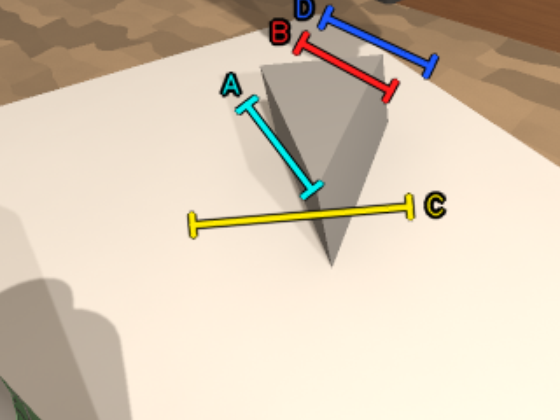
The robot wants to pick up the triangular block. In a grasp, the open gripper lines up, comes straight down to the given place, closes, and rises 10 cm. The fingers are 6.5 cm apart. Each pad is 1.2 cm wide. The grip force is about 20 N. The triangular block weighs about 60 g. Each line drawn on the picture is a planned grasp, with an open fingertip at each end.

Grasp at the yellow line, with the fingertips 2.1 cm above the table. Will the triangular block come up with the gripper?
Yes
